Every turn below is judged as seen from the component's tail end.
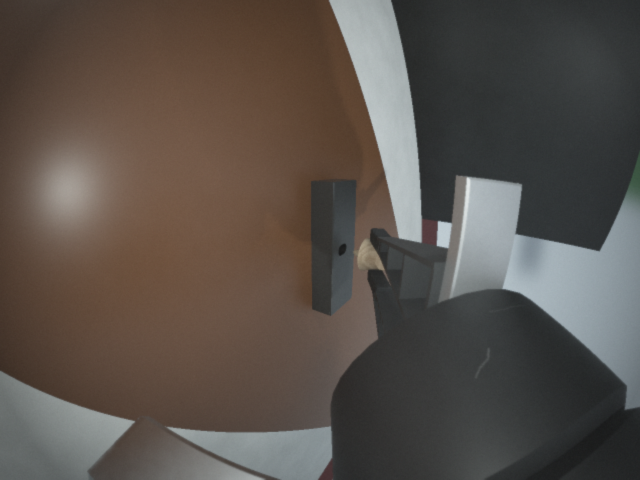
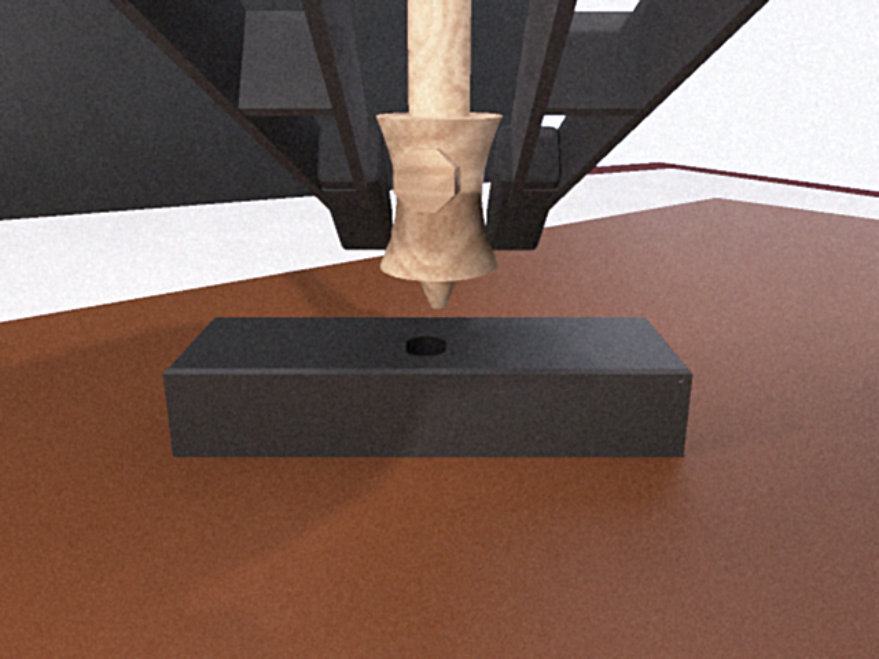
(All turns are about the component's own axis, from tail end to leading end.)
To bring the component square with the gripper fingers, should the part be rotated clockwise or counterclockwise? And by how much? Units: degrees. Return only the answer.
12 degrees counterclockwise
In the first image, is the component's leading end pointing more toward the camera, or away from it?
Away
